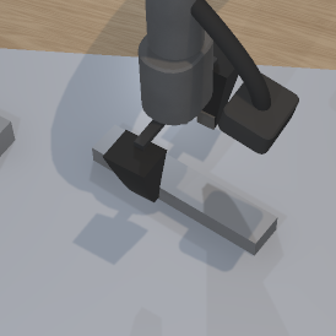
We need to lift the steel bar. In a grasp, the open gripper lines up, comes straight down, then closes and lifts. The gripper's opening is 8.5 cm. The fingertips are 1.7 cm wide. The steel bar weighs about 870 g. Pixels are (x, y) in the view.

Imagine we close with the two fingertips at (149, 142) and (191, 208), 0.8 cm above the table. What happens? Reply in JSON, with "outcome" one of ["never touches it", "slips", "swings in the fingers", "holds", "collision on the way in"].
{"outcome": "collision on the way in"}
